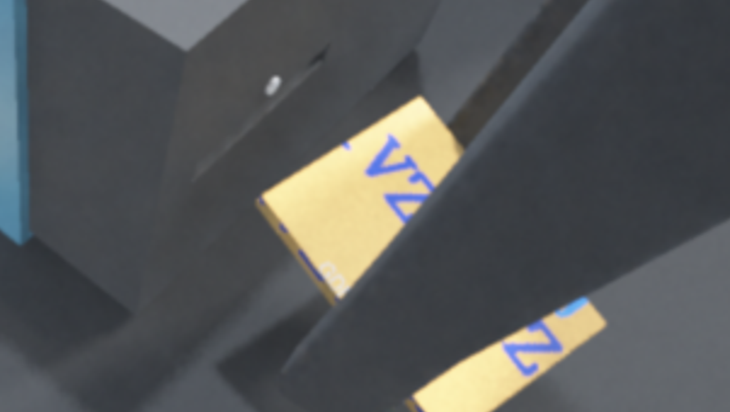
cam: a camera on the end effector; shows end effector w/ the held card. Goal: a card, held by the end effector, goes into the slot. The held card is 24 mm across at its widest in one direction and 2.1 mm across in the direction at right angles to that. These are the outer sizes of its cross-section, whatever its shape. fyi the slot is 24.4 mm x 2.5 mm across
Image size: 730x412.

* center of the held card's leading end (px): (338, 148)
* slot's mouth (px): (263, 110)
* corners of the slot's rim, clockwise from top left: (198, 165), (328, 46), (322, 61), (195, 178)
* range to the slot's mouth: 11.7 cm

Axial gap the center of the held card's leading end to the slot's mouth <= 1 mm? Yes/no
no
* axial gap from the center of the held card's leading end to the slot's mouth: 9.4 mm
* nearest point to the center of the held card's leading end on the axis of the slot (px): (331, 153)
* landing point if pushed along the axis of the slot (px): (270, 106)

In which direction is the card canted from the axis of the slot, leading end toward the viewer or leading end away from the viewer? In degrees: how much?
toward, 6.3°

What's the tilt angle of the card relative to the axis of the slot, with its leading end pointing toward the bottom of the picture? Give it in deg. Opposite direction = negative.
-19.0

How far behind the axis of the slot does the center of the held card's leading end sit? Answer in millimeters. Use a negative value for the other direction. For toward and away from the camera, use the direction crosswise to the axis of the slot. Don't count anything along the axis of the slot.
1.5
